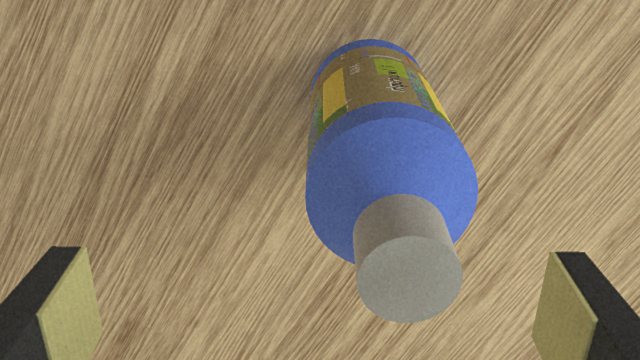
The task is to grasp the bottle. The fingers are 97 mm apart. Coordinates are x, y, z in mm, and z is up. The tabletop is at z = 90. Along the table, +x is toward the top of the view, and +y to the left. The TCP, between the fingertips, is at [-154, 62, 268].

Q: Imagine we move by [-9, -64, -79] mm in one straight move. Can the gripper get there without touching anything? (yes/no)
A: no
